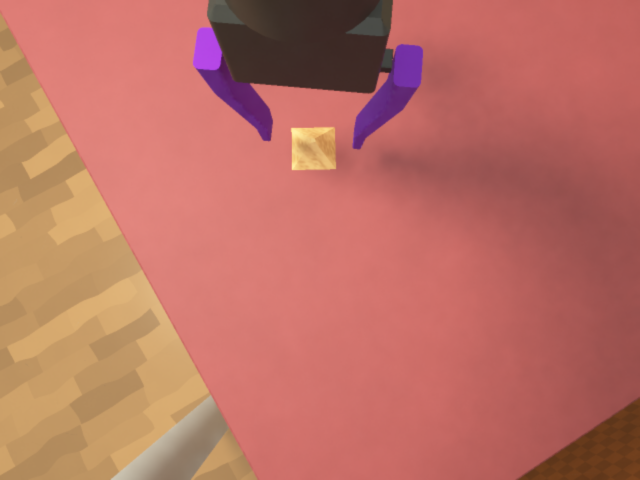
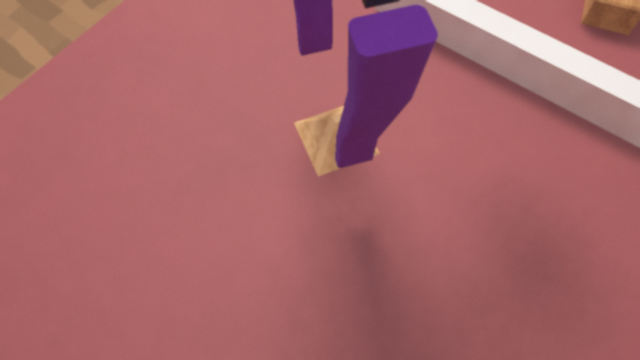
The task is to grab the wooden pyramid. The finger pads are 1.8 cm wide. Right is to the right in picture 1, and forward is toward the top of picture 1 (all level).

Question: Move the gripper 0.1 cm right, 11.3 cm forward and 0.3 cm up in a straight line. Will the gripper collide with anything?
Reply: No
